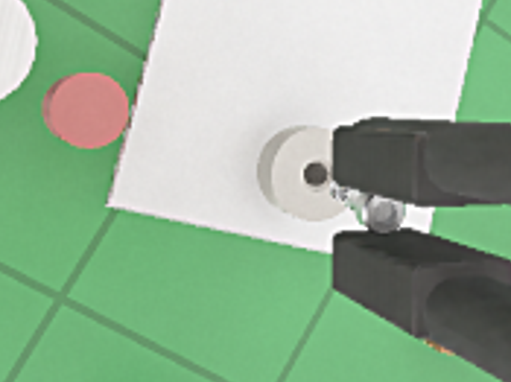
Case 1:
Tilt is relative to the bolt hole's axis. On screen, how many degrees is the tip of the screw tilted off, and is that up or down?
5°, up
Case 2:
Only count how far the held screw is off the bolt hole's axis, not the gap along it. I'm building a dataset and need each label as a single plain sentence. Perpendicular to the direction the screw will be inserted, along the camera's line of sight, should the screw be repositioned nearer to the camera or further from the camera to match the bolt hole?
It should be repositioned further from the camera.
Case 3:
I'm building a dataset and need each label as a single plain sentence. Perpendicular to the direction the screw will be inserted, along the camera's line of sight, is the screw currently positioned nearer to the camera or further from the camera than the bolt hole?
It is positioned nearer to the camera.
